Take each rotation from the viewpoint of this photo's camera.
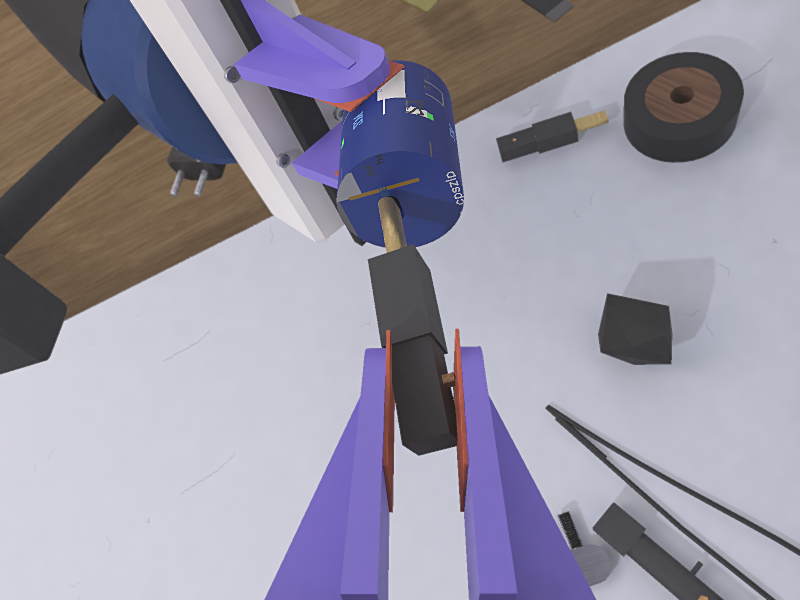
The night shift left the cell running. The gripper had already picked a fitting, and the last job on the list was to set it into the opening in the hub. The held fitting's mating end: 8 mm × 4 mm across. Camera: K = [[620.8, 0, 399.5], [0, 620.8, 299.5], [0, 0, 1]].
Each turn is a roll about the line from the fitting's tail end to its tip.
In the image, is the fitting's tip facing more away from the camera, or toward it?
away
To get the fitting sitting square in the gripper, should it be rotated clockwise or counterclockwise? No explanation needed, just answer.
clockwise
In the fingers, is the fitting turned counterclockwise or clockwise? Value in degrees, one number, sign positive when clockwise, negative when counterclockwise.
-17
